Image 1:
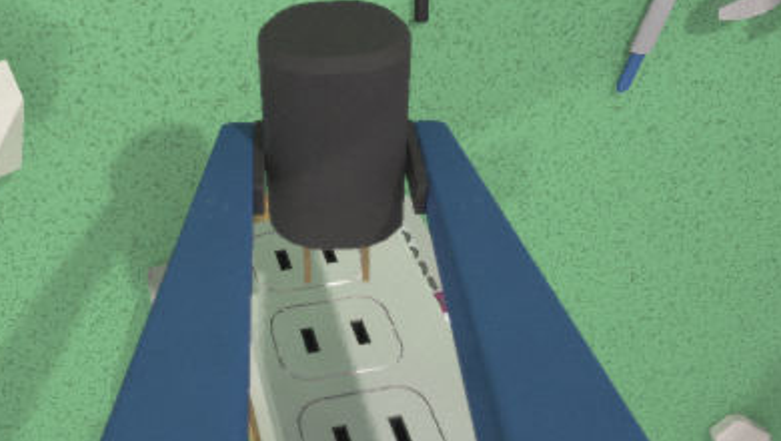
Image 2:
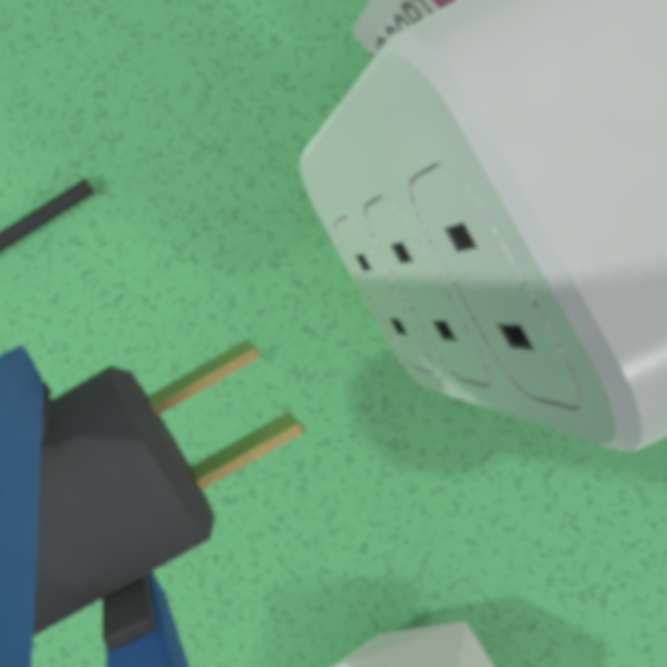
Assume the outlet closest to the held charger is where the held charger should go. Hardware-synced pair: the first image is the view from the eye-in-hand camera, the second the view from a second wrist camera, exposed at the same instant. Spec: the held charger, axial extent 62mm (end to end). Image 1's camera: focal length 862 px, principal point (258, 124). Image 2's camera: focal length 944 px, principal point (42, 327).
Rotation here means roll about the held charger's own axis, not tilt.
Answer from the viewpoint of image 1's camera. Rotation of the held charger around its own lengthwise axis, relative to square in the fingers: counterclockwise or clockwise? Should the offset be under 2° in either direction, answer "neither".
neither
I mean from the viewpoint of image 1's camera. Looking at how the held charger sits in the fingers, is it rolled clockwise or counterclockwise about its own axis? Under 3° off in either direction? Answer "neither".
neither
